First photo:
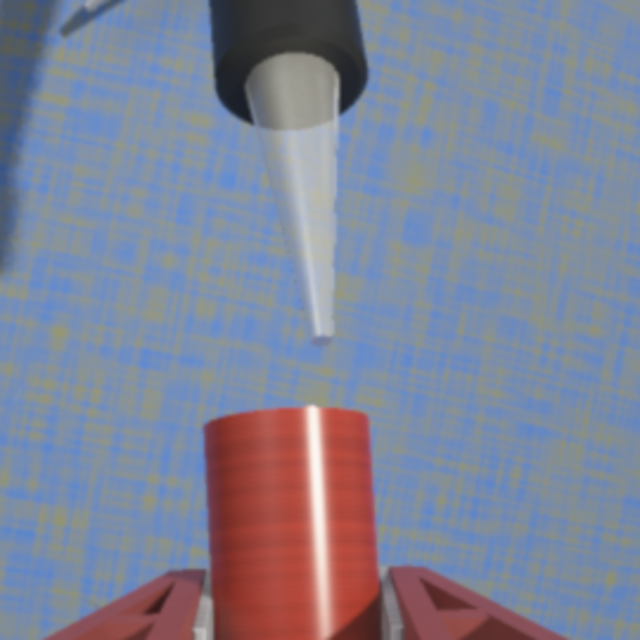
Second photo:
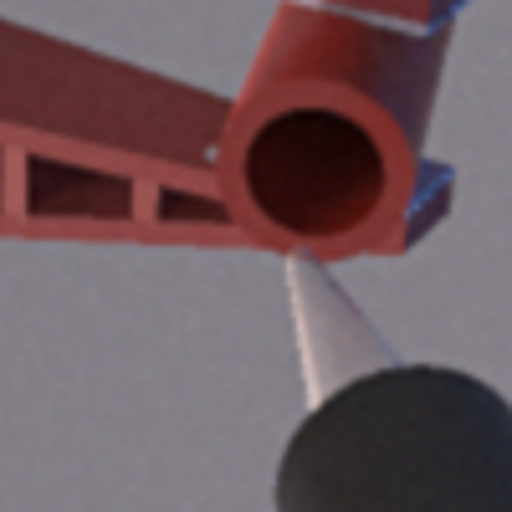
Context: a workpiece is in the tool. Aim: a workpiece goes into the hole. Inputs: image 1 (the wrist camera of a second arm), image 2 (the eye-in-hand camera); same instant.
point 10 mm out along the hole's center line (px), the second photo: [297, 224]
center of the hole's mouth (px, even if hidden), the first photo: [286, 423]
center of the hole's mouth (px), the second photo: [314, 172]
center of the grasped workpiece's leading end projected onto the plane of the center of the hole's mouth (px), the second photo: [313, 217]
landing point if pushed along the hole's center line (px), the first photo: [326, 421]
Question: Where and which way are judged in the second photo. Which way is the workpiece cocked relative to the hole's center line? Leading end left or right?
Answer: left
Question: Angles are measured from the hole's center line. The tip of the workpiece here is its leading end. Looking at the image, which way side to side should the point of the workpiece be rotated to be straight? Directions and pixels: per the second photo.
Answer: Right
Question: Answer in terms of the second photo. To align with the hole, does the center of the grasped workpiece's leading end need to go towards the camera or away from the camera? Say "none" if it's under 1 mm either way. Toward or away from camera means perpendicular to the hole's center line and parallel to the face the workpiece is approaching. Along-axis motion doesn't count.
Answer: towards
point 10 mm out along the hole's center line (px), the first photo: [280, 322]
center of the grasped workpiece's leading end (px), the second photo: [299, 258]
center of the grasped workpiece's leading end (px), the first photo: [321, 341]
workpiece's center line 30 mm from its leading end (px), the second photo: [385, 441]
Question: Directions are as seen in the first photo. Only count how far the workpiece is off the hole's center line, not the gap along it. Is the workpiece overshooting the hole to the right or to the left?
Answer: right
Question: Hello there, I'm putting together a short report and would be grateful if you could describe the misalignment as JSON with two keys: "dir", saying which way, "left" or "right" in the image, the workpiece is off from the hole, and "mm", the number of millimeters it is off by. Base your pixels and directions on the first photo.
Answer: {"dir": "right", "mm": 3.9}
